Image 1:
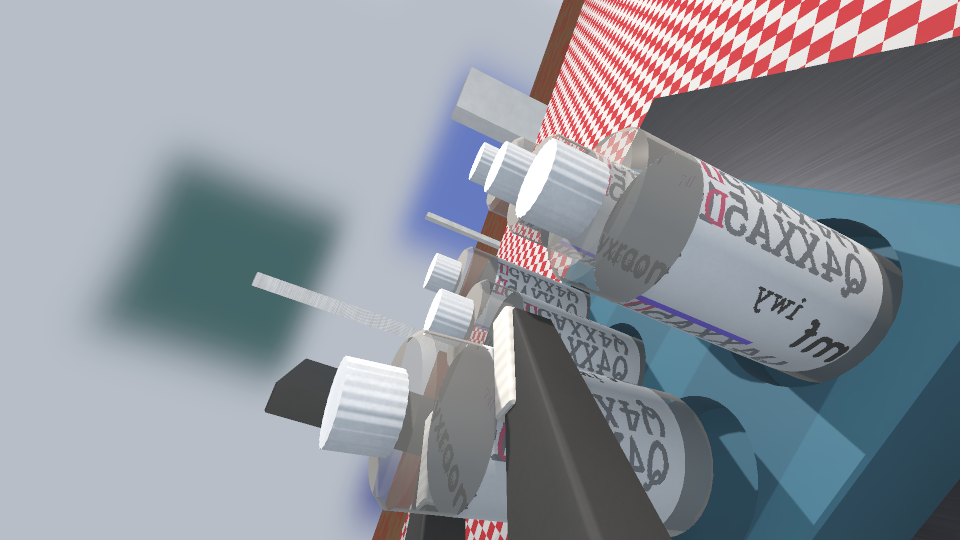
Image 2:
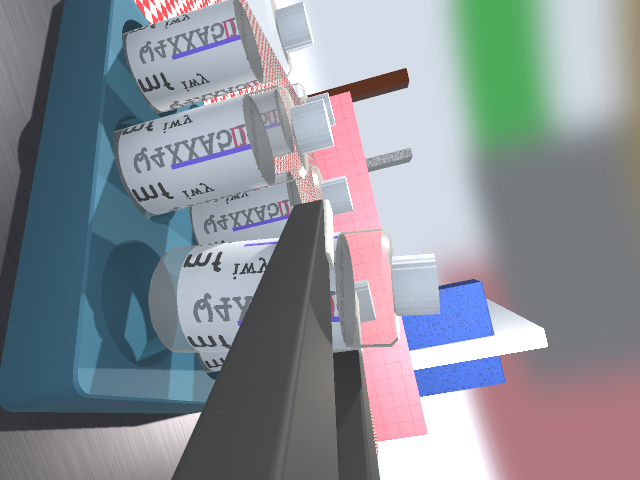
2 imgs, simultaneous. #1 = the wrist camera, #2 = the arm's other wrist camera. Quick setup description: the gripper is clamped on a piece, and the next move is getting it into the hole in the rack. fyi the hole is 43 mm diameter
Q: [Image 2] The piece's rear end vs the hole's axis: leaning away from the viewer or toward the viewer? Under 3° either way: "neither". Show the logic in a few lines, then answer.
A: Leading end at (177, 299)
50 mm back along its center line: (321, 290)
If it were straight, that would be at (320, 268)
The difference has a component of 1.9 px toward the viewer
At about 0.48 px/mm, that's 1.9 / 0.48 = 4.0 mm
Its rear end leans asin(4.0 / 50) = 5° that way, so its leading end points away from the viewer
Final answer: toward

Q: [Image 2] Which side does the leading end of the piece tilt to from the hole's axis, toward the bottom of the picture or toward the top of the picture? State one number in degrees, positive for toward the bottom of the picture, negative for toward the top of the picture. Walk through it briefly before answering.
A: Leading end at (177, 299)
50 mm back along its center line: (321, 290)
If it were straight, that would be at (320, 268)
The difference has a component of 21.7 px toward the bottom of the picture
At about 3.2 px/mm, that's 21.7 / 3.2 = 6.8 mm
Its rear end leans asin(6.8 / 50) = 8° that way, so its leading end points toward the top of the picture
Final answer: -8

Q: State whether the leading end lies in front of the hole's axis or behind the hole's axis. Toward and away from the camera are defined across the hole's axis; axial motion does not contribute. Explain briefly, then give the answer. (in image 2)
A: Image 2: leading end at (177, 299), hole at (144, 301)
Image 1: leading end at (659, 460), hole at (686, 474)
Let g be the gap along the axis, d the offset away from image 2's camera, and s the offset downward in image 2
s ≈ 1.5 mm
In image 2 it looks 9.9 mm out along the axis: 0.85 g + 0.52 d = 9.9
In image 1 it looks -1.3 mm across the axis (down is positive): -0.99 d + 0.14 s = -1.3
Solving: g = 10.7 mm, d = 1.5 mm
Final answer: behind

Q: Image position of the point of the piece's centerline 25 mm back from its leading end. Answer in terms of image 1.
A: (582, 446)

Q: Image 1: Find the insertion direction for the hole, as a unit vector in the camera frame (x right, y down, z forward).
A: [0.91, 0.36, 0.23]

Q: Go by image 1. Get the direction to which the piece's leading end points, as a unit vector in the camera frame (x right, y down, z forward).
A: [0.89, 0.29, 0.36]

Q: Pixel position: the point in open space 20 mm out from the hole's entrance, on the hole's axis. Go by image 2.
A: (199, 289)

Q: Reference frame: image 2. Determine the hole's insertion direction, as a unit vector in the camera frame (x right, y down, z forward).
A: [-0.97, 0.22, 0.14]

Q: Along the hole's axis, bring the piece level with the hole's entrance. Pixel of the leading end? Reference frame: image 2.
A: (148, 305)

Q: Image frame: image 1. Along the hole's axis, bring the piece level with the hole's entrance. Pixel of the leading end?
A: (692, 471)

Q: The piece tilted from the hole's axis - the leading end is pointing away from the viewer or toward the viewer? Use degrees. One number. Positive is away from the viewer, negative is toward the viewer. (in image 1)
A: 7

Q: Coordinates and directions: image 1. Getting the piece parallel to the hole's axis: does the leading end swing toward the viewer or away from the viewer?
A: toward

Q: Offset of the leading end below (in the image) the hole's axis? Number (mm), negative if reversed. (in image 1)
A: -1.3

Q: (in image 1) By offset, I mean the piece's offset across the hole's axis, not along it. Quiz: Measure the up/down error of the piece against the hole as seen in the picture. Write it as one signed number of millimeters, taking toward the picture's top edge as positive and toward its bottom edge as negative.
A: +1.3 mm
